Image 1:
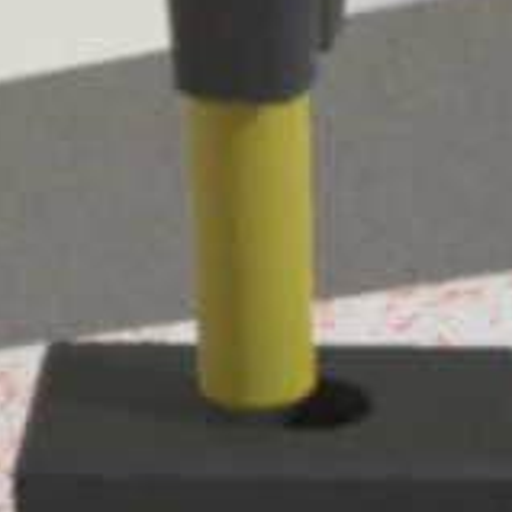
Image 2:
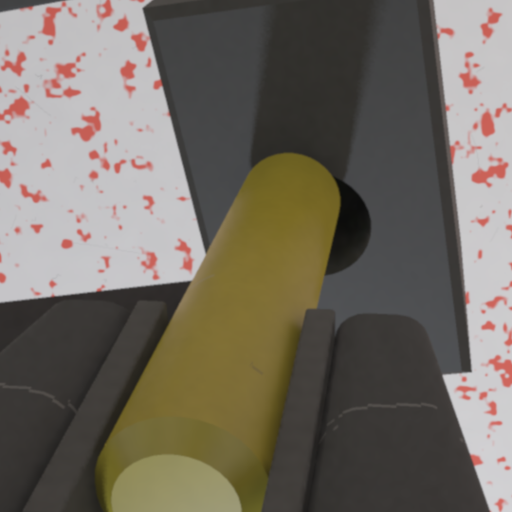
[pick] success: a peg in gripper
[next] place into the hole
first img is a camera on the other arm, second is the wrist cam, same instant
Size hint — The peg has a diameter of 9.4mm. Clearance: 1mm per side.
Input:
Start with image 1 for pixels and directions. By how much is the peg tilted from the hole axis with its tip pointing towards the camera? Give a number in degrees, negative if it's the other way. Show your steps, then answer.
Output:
If it were straight, the peg would be seen about 66° from end-on
It's seen about 66° from end-on
Its back end leans 66 - 66 = 0°
Final answer: 0
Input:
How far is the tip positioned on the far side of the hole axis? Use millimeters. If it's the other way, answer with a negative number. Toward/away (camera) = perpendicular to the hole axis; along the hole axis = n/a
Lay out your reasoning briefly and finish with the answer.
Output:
Image 1: tip at (257, 397), hole at (304, 401)
Image 2: tip at (292, 195), hole at (313, 225)
Let g be the gap along the axis, d the offset away from image 1's camera, and s the offset to the right in image 1
s ≈ -3.9 mm
In image 1 it looks 0.2 mm out along the axis: 0.91 g + 0.41 d + 0.01 s = 0.2
In image 2 it looks -2.7 mm across the axis (right is positive): 0.94 d + 0.35 s = -2.7
Solving: g = 0.9 mm, d = -1.4 mm
Final answer: -1.4
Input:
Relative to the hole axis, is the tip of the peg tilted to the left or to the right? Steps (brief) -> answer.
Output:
Tip at (257, 397)
20 mm back along its center line: (247, 159)
If it were straight, that would be at (261, 160)
The difference has a component of 13.9 px to the left
At about 13.05 px/mm, that's 13.9 / 13.05 = 1.1 mm
Its back end leans asin(1.1 / 20) = 3° that way, so its tip points to the right
Final answer: right
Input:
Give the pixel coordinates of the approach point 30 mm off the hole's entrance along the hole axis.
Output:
(316, 37)
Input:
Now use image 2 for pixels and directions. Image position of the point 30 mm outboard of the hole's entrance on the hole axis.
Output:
(266, 417)
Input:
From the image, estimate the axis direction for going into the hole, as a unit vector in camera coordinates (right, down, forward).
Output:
[0.06, -0.45, 0.89]
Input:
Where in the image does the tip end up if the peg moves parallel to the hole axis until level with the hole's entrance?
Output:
(294, 191)
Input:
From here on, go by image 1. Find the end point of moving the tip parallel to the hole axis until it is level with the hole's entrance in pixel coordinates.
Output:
(256, 407)
